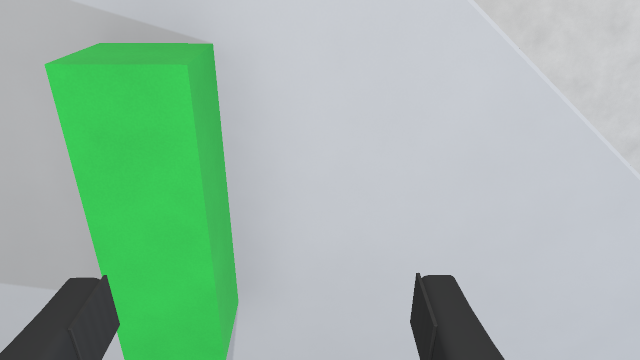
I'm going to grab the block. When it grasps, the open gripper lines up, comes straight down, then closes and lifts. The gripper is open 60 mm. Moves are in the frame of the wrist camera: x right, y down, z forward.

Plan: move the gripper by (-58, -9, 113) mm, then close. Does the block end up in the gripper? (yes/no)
yes

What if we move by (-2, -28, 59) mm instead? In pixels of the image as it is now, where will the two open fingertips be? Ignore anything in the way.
(190, 168) and (369, 167)

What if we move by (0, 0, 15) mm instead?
(144, 282) and (399, 280)

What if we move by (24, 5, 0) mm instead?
(233, 327) and (531, 324)

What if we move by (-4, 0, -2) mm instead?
(88, 303) and (396, 301)

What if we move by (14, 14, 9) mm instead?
(197, 351) and (466, 348)

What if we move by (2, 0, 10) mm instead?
(142, 287) and (409, 285)

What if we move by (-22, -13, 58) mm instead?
(131, 214) and (311, 213)
